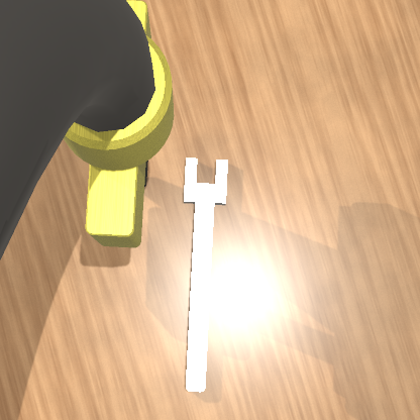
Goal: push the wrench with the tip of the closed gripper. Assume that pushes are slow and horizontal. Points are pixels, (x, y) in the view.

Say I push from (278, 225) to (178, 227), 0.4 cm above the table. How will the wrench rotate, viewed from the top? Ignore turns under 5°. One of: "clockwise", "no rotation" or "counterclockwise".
counterclockwise
